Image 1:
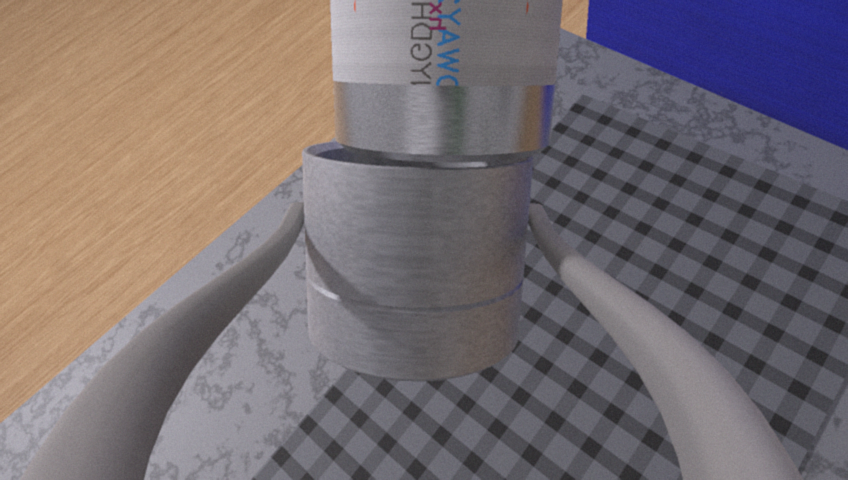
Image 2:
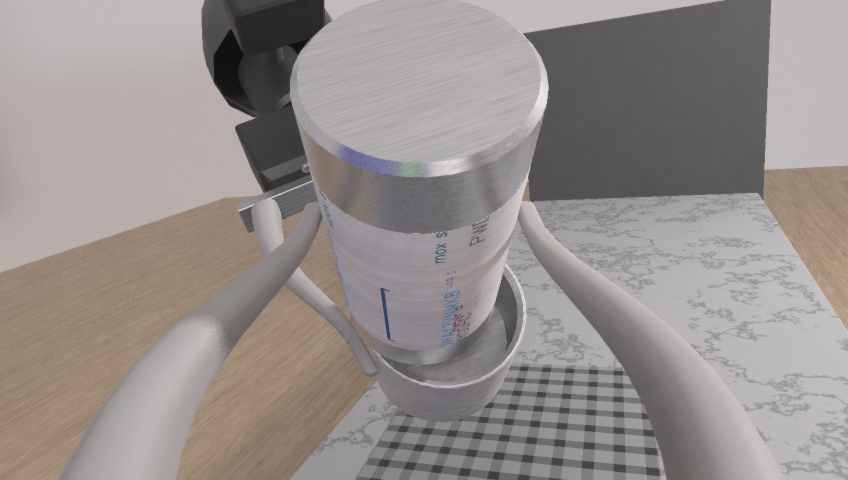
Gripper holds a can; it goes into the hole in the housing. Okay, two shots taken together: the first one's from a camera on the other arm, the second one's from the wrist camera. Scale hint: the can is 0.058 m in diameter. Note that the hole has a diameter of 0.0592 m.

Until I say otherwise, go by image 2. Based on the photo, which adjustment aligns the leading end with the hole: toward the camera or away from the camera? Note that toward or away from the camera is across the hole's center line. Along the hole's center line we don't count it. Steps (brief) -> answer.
Image 2: leading end at (420, 296), hole at (443, 306)
Image 1: leading end at (441, 145), hole at (418, 150)
Let g be the gap along the axis, d the offset away from image 2's camera, and s the offset to the right in image 2
s ≈ -9.4 mm
In image 2 it looks 3.3 mm out along the axis: 0.4 g + 0.91 d + 0.05 s = 3.3
In image 1 it looks 1.5 mm out along the axis: 0.99 g - 0.11 d + 0.06 s = 1.5
Solving: g = 2.4 mm, d = 3.1 mm
Answer: toward

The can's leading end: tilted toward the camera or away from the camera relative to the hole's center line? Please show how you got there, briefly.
Leading end at (420, 296)
50 mm back along its center line: (420, 226)
If it were straight, that would be at (420, 230)
The difference has a component of 3.7 px away from the camera
At about 2.66 px/mm, that's 3.7 / 2.66 = 1.4 mm
Its tail end leans asin(1.4 / 50) = 2° that way, so its leading end points toward the camera
Answer: toward

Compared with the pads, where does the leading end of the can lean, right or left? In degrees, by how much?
0°
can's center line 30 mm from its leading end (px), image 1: (444, 28)
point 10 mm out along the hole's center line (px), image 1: (419, 115)
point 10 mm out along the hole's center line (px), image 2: (444, 295)
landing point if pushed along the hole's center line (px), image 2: (420, 298)
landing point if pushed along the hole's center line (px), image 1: (441, 154)
